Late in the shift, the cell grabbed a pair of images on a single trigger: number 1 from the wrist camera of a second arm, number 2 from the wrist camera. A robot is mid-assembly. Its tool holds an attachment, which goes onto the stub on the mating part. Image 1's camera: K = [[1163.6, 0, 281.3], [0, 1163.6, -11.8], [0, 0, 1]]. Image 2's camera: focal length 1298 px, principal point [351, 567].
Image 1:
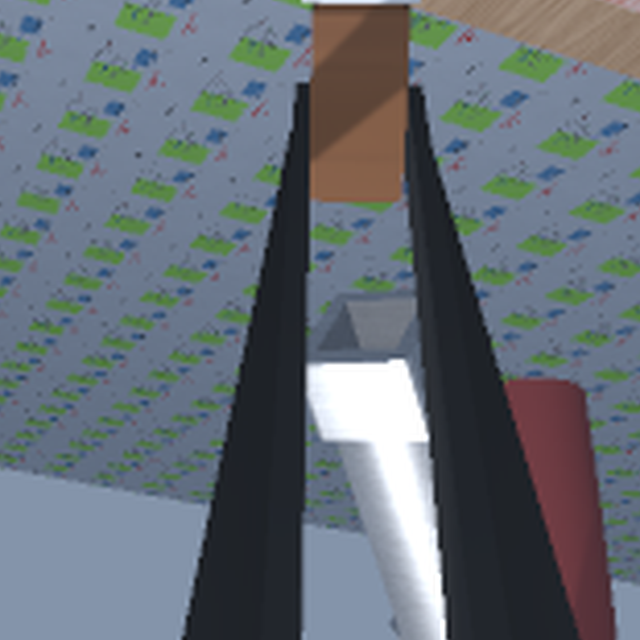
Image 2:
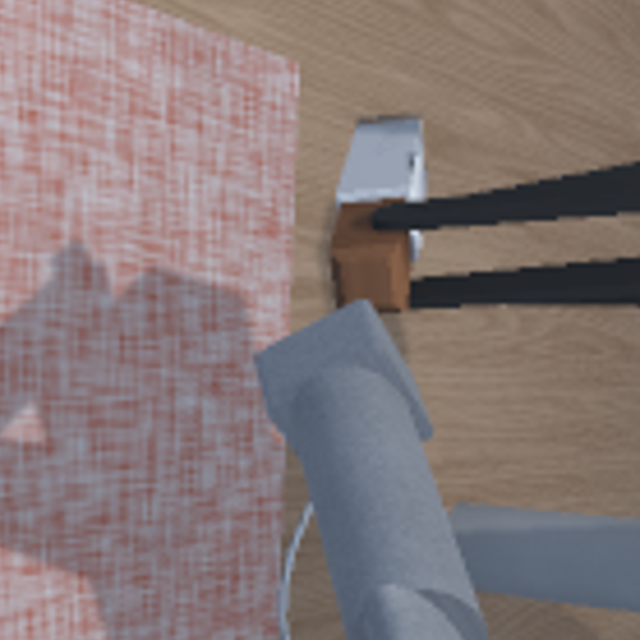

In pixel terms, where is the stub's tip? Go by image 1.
[355, 183]
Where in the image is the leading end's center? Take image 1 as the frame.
[370, 324]
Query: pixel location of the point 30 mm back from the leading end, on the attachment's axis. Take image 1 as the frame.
[420, 482]
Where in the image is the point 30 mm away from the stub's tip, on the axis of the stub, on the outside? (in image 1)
[351, 338]
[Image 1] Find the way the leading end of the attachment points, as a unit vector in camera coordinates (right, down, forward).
[-0.29, -0.93, -0.21]
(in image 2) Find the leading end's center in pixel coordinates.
[335, 367]
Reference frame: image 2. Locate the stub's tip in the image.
[367, 284]
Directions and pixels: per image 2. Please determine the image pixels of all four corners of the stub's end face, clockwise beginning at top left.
[339, 262], [389, 258], [394, 305], [346, 310]
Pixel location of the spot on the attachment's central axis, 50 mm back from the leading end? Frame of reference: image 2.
[405, 595]
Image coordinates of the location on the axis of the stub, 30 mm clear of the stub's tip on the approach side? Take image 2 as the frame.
[355, 347]
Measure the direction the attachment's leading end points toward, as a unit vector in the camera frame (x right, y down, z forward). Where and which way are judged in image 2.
[-0.20, -0.72, 0.67]
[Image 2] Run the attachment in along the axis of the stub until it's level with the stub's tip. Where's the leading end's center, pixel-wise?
[349, 302]
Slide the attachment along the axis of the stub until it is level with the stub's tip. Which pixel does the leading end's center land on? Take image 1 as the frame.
[375, 169]
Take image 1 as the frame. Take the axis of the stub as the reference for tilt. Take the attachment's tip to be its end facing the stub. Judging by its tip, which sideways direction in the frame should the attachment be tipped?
Right
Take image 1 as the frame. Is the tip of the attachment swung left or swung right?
It's swung left.
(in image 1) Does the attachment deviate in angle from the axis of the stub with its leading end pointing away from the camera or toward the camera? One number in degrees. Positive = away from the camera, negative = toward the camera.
+13
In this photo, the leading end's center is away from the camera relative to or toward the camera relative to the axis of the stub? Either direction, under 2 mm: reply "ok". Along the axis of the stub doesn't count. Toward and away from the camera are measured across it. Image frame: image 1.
Away
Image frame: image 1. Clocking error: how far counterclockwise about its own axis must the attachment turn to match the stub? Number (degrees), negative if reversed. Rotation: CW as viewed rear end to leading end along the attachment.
-20
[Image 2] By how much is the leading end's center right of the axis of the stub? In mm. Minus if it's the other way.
-2.5
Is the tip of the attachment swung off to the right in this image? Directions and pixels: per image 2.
No.
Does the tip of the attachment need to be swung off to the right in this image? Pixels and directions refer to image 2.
Yes.
